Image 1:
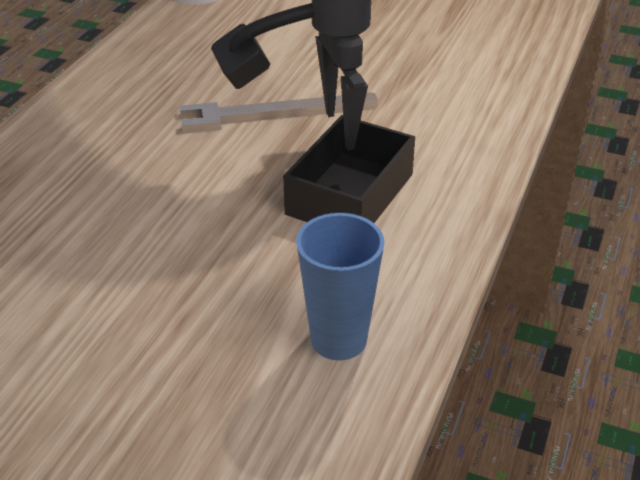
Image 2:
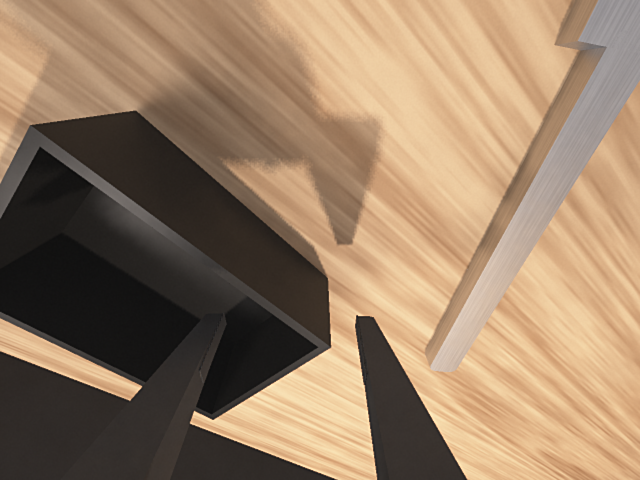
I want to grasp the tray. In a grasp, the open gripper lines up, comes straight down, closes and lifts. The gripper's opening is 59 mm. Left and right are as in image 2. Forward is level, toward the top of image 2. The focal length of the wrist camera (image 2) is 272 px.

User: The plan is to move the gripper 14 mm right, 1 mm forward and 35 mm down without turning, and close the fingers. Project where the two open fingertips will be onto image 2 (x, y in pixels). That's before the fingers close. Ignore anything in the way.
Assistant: [268, 270] and [373, 272]

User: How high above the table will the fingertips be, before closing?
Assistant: 6 mm

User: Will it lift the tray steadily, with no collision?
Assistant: Yes

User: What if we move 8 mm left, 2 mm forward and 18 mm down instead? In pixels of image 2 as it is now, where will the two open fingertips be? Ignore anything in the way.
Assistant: [220, 288] and [336, 290]

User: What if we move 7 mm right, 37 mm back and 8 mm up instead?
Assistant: [247, 383] and [365, 385]

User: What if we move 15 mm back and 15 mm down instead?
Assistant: [239, 317] and [350, 319]
